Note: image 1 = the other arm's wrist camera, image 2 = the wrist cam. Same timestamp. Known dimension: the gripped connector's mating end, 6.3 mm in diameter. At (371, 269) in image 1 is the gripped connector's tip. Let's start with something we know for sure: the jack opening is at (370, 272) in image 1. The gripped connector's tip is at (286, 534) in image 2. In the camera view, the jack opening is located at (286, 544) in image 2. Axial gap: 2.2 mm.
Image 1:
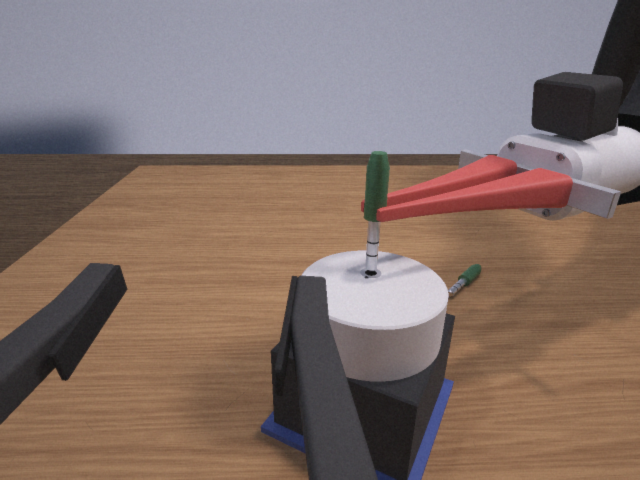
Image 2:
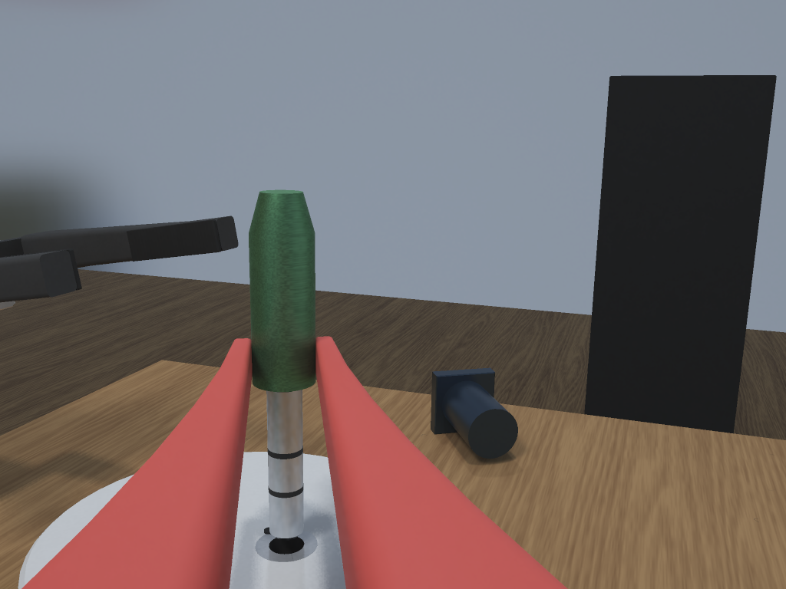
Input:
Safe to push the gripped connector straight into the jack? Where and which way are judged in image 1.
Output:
Yes. It's lined up and straight, so guide it straight in.
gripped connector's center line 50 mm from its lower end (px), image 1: (377, 180)
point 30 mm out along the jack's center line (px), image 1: (374, 221)
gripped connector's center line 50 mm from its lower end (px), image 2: (282, 270)
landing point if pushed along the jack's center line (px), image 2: (286, 544)
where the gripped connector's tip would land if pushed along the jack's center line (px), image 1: (370, 272)
